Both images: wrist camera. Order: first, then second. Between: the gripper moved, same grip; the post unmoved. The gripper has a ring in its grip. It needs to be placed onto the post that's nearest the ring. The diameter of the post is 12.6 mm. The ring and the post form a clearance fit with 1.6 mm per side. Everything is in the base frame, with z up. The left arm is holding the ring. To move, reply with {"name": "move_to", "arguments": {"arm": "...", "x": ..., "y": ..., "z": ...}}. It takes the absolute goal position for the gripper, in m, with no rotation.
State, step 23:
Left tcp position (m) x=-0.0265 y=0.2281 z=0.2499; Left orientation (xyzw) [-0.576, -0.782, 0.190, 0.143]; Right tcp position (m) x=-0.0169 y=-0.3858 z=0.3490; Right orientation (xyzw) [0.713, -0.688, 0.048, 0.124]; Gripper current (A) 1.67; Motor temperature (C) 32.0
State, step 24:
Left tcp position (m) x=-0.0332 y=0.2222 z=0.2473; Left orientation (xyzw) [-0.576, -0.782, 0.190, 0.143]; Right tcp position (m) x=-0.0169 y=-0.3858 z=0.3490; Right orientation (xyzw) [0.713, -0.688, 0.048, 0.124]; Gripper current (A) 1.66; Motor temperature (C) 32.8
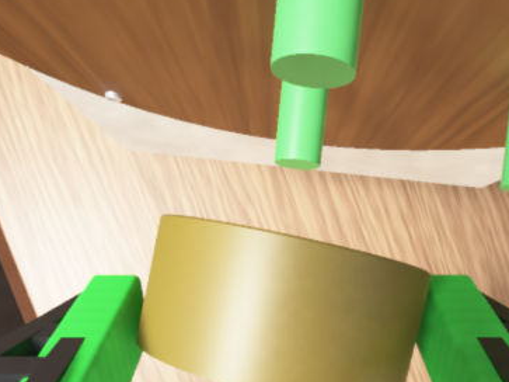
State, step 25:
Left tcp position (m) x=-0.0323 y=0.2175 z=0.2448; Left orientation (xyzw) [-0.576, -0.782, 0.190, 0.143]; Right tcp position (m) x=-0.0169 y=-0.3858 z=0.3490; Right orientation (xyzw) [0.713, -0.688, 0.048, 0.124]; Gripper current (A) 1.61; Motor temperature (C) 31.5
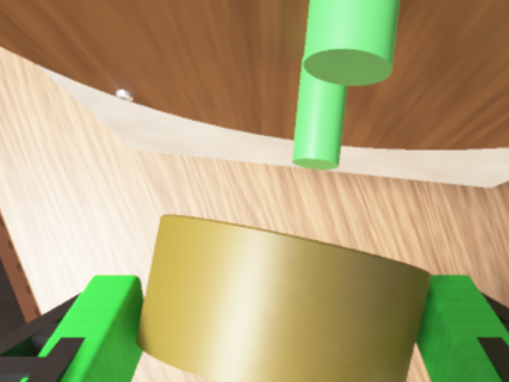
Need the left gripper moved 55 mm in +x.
{"name": "move_to", "arguments": {"arm": "left", "x": 0.0227, "y": 0.2175, "z": 0.2448}}
